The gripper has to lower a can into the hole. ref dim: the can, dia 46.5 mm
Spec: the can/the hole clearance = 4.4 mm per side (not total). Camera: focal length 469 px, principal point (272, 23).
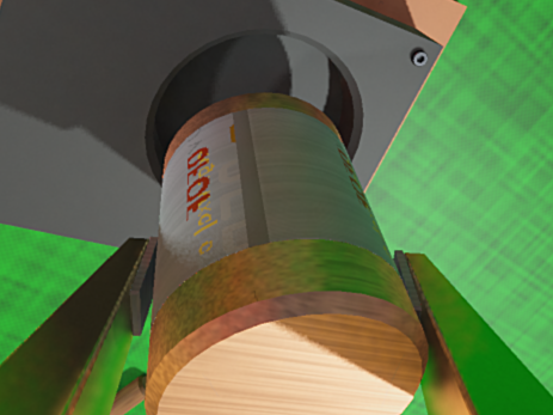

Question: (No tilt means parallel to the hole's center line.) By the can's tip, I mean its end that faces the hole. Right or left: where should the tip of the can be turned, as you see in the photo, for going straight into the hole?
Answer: left
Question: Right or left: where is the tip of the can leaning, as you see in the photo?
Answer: right
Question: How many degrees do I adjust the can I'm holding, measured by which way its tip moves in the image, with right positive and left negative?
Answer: -4°
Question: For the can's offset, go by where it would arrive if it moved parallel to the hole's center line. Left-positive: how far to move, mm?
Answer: -3 mm
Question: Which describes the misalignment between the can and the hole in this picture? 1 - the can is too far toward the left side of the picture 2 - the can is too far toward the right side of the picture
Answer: 1
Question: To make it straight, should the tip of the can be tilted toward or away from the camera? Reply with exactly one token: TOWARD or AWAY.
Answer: AWAY
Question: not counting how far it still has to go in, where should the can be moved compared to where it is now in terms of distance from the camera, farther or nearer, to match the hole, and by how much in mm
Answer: nearer, 5 mm
